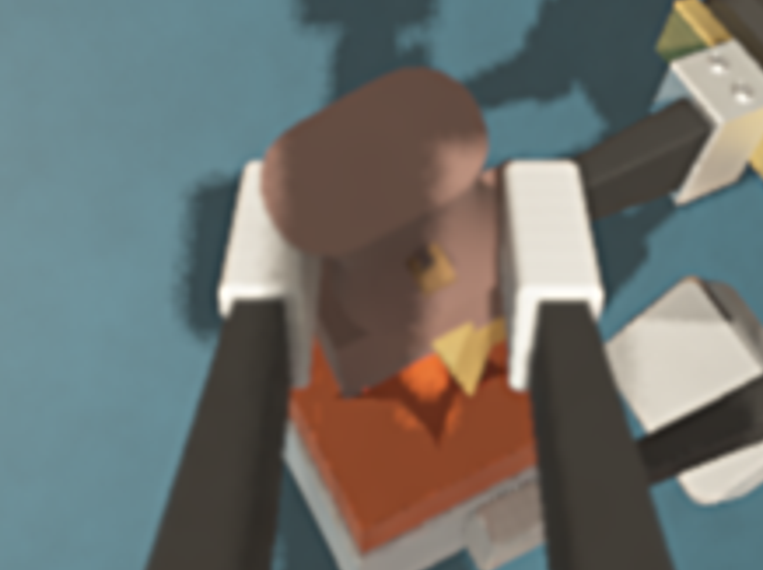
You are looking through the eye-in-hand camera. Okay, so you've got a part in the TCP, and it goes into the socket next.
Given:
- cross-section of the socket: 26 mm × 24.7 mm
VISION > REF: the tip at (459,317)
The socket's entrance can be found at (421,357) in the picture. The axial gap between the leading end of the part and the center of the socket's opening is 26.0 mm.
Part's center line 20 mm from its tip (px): (430,265)
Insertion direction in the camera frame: [-0.02, 0.52, 0.85]
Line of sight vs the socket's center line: 25°
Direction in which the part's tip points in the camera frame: [0.22, 0.38, 0.90]
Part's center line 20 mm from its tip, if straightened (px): (472,240)
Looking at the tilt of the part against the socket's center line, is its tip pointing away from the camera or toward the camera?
Away
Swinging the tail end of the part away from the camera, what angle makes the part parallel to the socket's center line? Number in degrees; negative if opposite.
11
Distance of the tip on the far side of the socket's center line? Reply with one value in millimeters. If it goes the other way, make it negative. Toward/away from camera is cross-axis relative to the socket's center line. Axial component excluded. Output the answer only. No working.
-5.5
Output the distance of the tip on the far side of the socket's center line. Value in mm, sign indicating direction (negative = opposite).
-5.5
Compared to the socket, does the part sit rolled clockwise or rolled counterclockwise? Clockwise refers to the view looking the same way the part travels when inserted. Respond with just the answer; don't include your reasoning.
Clockwise
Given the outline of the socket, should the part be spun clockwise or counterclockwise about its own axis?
Counterclockwise
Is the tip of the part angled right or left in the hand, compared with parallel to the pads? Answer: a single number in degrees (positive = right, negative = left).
12
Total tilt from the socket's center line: 17°
